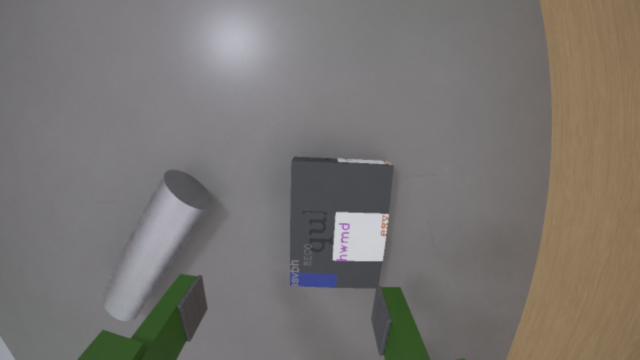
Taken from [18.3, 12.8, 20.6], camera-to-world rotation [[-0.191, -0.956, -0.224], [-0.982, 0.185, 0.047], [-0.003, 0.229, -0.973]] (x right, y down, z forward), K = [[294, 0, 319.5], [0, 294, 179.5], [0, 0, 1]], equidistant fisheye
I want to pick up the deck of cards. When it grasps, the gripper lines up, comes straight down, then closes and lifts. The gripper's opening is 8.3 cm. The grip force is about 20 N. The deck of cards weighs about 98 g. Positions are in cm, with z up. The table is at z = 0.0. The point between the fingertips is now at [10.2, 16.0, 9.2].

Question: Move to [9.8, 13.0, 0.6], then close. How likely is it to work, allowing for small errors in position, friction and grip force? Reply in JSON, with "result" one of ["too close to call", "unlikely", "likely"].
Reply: {"result": "likely"}

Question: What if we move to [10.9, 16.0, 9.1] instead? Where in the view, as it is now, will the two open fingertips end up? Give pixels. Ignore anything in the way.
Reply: [200, 278] and [371, 289]

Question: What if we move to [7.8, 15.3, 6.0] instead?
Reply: [245, 294] and [380, 299]

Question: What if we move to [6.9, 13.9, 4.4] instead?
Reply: [274, 288] and [398, 291]

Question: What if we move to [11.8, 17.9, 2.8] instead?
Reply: [205, 221] and [326, 228]

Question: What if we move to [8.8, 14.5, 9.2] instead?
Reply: [240, 311] and [404, 316]

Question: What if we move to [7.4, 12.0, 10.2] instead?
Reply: [292, 342] and [454, 336]

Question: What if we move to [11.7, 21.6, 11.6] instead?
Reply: [89, 294] and [240, 327]

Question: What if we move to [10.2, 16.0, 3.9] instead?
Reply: [232, 247] and [359, 253]
